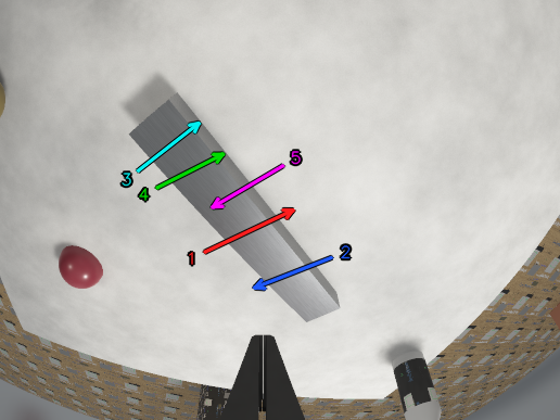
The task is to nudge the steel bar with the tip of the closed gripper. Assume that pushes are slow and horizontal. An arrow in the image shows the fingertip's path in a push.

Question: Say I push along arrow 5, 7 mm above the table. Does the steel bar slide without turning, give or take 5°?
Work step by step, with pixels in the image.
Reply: The push goes from [282, 165] to [212, 206].
In the image, it goes mostly left.
The center of mass is at [253, 230].
The push's line passes above the center of mass.
Pushing left, above the center of mass, turns it counterclockwise.
Answer: No.
